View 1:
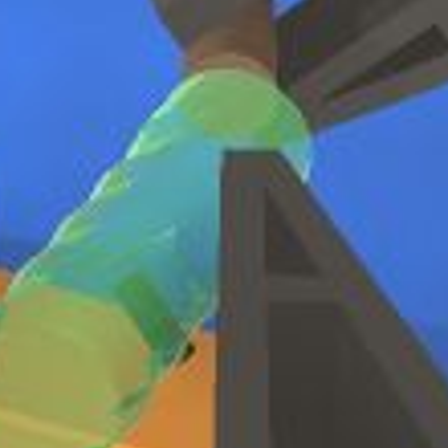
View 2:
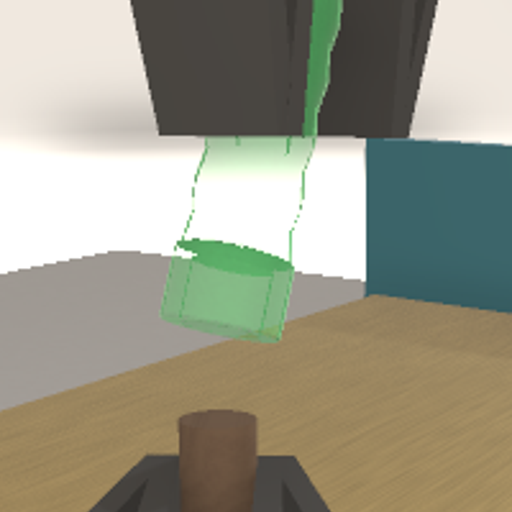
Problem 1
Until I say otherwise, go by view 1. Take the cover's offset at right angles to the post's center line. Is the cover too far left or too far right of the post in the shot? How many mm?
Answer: Right, 0.8 mm
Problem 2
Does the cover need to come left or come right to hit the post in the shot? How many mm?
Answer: Left, 0.8 mm
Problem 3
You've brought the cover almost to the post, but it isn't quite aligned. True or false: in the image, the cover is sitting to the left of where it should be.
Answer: False
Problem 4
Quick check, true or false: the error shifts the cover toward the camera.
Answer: True
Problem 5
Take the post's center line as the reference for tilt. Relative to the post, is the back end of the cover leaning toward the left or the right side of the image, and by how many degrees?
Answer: Toward the left side, 19 degrees
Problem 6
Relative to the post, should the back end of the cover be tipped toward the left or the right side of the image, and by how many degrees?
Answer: Toward the right side, 19 degrees
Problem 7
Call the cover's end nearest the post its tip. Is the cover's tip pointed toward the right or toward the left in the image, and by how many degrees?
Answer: Toward the right, 19°
